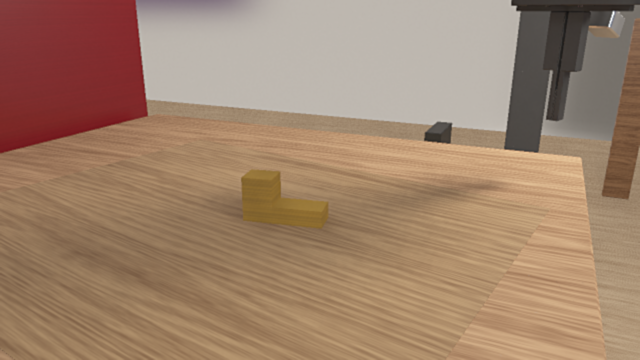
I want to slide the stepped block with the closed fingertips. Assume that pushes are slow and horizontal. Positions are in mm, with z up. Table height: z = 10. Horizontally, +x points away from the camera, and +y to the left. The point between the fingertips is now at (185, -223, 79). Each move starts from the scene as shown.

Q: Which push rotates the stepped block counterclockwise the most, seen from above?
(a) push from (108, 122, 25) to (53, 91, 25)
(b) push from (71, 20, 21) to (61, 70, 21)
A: (a)

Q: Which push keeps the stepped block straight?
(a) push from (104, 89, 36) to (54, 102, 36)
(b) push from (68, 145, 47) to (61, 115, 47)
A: (b)

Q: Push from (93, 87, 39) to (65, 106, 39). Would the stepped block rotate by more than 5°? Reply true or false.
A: true

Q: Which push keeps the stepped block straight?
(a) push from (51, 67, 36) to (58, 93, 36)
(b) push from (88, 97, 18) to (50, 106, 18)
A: (a)

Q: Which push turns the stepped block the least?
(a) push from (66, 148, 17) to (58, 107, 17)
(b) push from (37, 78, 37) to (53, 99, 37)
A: (a)

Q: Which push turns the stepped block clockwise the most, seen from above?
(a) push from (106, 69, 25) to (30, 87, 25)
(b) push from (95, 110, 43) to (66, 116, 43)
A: (a)

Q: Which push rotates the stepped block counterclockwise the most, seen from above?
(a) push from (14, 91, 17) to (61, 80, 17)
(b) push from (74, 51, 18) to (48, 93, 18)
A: (a)
